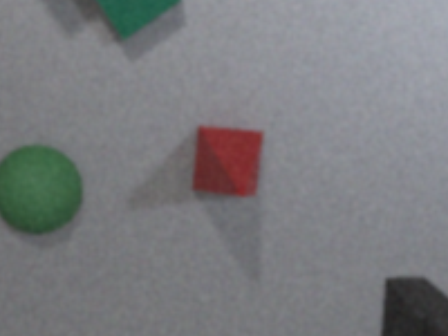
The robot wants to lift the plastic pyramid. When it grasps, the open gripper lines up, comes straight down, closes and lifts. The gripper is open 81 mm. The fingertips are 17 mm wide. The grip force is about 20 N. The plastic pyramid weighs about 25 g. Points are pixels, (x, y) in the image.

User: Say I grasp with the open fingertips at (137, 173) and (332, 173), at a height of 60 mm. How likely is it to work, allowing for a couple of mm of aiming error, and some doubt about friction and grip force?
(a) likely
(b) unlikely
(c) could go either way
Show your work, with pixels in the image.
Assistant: Way in: clear.
The fingers overlap it by 9 mm from their tips.
Width at the pads: 7 mm
Once gripped, the pads press on it about 10° from head-on.
Weight: about 25 g
Center of mass: (230, 168), 1 mm horizontally from the middle of where it's gripped
The pads can hold that.
Answer: a
